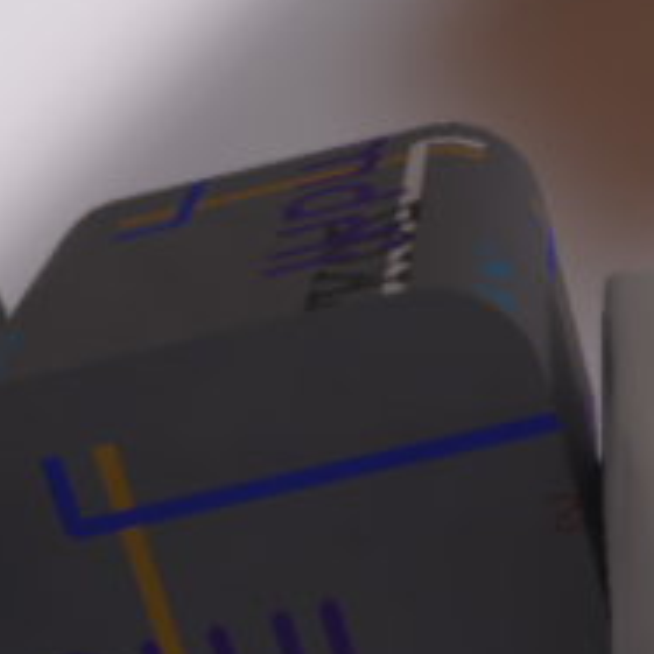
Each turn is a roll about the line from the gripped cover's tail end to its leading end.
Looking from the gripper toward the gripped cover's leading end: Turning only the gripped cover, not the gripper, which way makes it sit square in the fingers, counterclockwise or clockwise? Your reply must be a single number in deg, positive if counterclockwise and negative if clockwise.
-14

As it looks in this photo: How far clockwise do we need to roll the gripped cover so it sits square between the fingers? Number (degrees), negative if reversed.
14

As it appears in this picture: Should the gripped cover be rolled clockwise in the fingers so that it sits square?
Yes

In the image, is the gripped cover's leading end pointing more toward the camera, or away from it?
Away
